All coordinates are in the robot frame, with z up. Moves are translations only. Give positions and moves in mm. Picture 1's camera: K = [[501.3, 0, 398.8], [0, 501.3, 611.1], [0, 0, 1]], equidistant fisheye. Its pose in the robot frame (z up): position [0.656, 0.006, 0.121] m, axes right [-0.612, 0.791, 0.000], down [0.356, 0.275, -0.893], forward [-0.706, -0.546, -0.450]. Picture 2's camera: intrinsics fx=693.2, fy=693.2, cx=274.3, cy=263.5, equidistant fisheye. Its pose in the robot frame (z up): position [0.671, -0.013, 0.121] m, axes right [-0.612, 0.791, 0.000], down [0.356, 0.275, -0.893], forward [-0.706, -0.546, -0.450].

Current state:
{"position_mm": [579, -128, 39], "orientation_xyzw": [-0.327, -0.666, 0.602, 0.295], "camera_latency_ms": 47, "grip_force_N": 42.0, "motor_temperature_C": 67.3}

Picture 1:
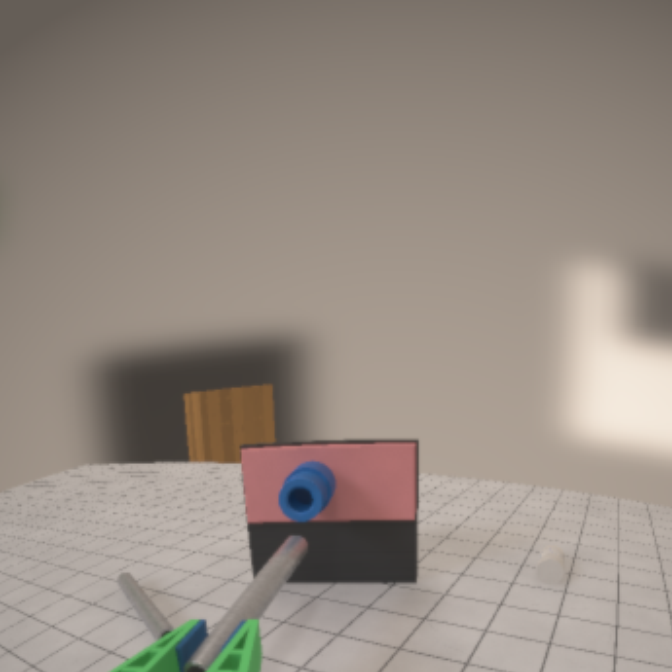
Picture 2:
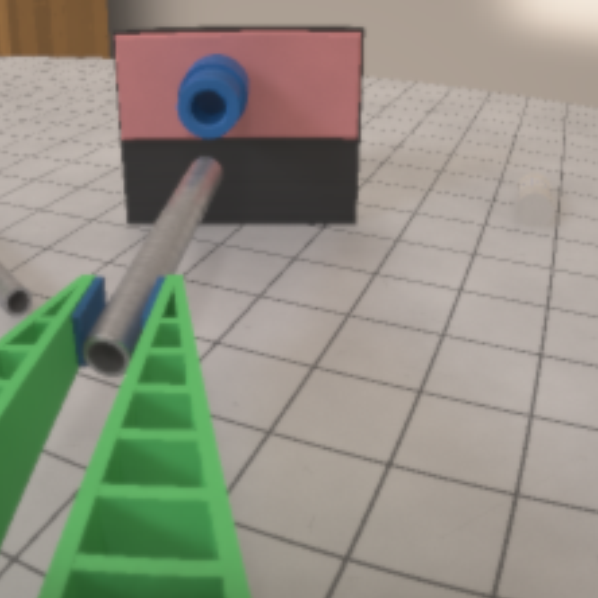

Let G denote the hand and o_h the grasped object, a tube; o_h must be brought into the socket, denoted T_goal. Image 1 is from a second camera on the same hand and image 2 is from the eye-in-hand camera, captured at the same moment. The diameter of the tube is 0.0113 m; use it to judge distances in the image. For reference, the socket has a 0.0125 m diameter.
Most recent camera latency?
47 ms
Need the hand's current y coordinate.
-128
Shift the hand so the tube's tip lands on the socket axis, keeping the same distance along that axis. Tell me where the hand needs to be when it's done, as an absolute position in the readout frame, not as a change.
[579, -128, 57]
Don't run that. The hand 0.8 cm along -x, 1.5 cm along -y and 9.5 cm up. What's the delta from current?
[-8, -15, 95]
